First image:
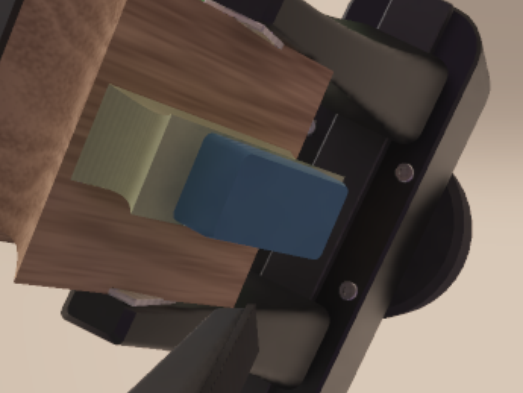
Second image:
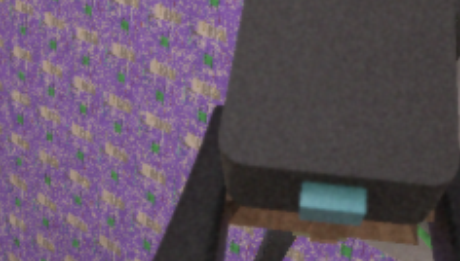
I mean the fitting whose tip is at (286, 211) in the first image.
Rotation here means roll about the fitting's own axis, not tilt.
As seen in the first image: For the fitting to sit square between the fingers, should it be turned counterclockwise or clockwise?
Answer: clockwise
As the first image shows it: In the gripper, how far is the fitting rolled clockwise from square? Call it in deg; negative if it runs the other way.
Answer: -4
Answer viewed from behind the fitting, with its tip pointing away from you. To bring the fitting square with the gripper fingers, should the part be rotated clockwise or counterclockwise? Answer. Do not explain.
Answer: counterclockwise
